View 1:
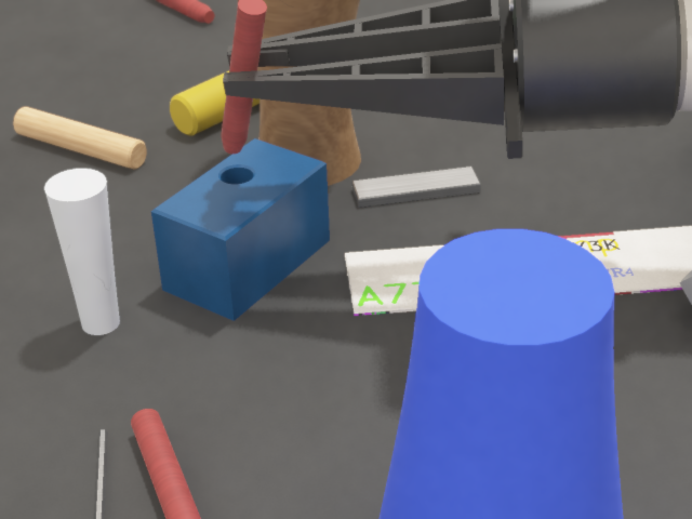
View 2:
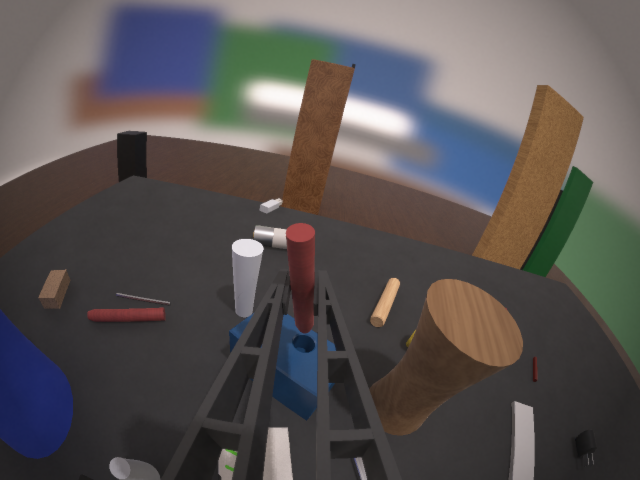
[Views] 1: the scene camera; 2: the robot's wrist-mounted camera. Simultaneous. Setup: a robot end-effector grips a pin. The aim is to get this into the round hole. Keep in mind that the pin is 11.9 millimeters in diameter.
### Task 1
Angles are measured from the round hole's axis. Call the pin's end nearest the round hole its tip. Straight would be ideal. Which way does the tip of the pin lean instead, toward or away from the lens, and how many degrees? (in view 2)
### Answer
Away from the lens, 13.8°
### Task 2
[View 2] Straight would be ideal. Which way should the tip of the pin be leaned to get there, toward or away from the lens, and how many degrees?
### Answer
Toward the lens, 13.8°
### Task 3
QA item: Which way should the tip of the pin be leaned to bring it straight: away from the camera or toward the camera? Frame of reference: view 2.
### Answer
The tip should be leaned 13.8° toward the camera.
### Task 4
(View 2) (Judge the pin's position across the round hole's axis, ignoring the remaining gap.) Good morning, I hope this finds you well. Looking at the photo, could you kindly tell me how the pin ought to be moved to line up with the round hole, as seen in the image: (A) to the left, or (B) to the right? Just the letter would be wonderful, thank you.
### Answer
B
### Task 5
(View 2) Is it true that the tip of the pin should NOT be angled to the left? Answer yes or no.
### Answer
no
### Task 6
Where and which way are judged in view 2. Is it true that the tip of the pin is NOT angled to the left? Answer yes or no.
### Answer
yes
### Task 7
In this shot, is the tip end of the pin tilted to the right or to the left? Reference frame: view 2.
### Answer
It's tilted to the right.
